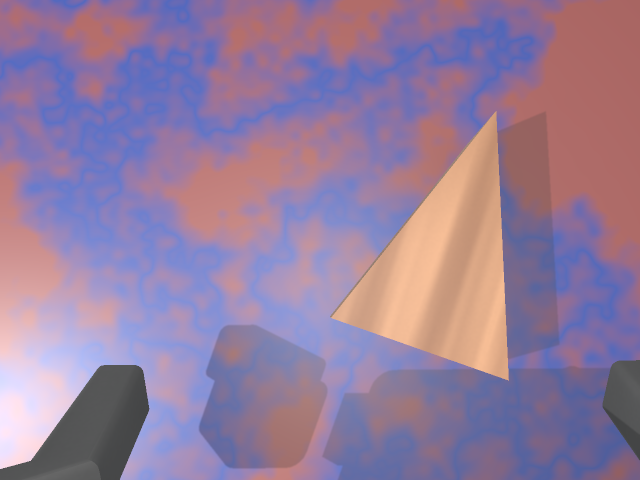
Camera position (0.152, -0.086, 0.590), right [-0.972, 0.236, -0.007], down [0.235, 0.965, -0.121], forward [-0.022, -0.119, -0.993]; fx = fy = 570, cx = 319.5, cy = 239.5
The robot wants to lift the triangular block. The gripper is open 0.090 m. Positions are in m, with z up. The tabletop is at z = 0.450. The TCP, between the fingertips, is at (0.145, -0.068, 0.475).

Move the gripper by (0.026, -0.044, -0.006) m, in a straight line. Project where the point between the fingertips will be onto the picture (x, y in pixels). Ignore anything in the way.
(206, 209)

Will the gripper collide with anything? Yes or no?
Yes
